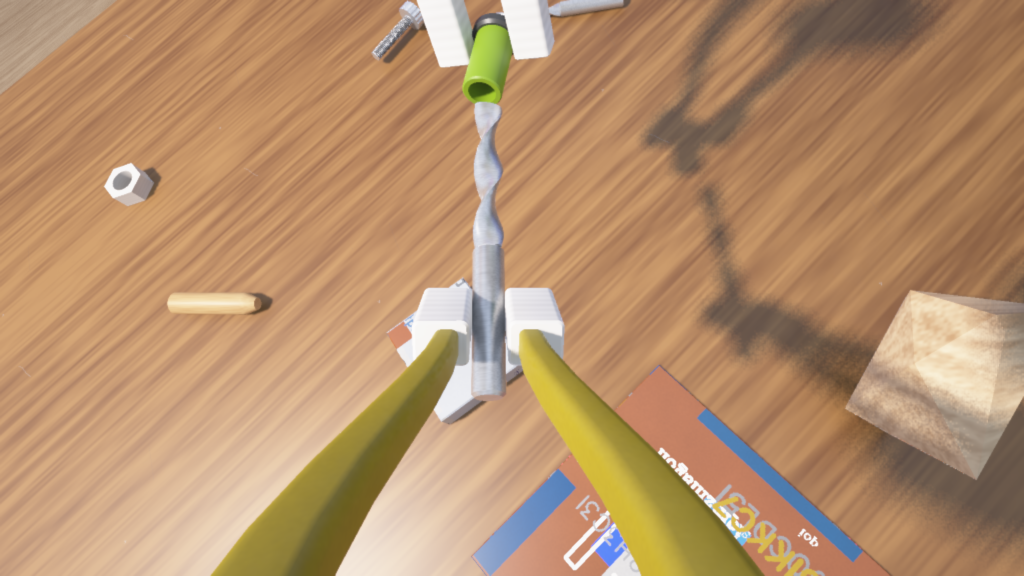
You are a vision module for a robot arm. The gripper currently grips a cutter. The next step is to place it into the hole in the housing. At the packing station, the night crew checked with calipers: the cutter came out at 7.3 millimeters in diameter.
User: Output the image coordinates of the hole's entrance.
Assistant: x=482, y=92
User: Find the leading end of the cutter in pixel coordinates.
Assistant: x=488, y=107
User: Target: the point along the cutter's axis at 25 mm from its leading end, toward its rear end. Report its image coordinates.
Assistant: x=488, y=186
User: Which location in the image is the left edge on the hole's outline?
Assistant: x=468, y=88
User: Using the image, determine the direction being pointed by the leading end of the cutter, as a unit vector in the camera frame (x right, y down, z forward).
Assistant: [-0.02, -0.91, 0.41]
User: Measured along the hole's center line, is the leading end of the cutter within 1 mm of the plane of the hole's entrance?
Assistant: No
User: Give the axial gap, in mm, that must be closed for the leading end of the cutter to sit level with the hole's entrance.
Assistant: 10.1 mm
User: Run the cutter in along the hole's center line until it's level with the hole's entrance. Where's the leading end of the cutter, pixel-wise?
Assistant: x=495, y=78
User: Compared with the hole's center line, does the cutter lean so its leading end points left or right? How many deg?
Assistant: Left, 11°
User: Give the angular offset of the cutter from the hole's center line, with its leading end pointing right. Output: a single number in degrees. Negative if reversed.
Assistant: -11
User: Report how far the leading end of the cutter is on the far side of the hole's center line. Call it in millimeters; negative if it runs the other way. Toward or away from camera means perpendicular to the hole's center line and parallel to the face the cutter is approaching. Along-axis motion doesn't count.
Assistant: -6.6
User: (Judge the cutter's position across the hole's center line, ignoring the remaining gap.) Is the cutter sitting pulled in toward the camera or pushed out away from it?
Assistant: Pulled in toward the camera, 6.6 mm.
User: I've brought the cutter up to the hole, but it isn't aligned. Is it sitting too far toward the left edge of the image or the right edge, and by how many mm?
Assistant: The right edge, 2.7 mm
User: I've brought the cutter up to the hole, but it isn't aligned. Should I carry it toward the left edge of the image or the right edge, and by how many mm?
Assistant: The left edge, 2.7 mm
